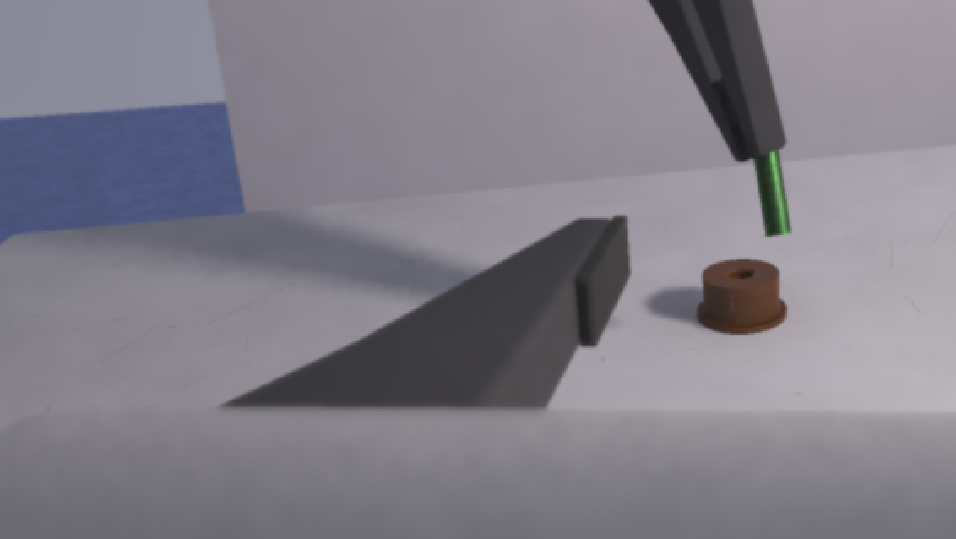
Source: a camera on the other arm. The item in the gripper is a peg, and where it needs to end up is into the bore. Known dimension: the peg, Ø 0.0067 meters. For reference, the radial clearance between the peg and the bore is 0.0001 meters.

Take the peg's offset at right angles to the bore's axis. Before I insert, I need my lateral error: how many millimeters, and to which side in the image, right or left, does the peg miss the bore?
10.5 mm, right

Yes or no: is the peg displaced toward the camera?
Yes

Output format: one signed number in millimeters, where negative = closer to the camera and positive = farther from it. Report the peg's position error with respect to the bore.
-30.0

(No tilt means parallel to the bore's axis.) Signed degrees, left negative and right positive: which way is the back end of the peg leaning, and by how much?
-7°

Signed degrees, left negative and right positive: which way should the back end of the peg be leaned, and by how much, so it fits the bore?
+7°

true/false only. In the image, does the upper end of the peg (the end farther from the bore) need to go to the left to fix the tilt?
false

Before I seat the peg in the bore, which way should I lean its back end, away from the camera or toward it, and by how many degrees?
Toward the camera, by 19 degrees.
